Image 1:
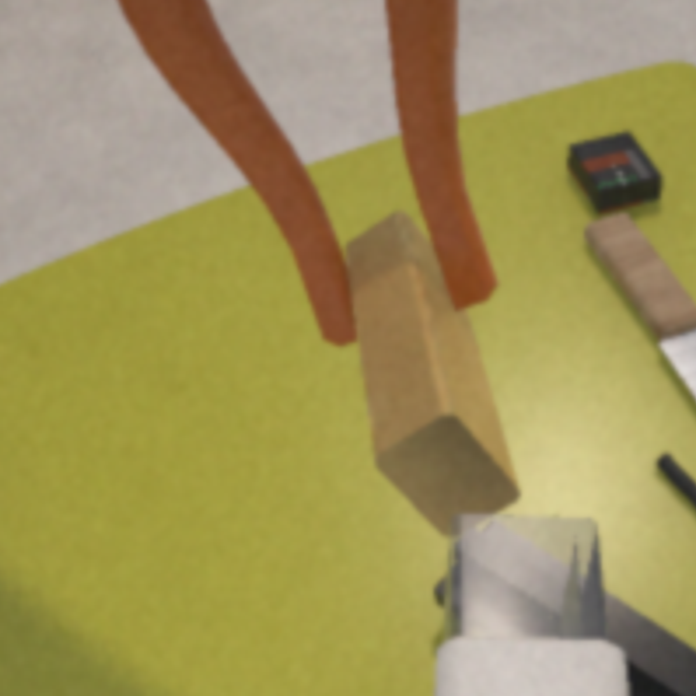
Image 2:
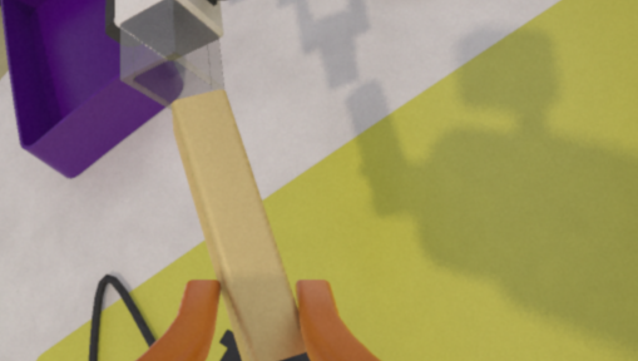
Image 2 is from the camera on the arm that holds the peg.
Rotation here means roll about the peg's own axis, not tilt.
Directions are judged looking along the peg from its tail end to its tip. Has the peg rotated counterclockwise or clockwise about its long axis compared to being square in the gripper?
Clockwise
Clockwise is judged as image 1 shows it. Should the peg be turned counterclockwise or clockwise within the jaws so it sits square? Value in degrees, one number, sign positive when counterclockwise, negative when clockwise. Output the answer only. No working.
-6.6
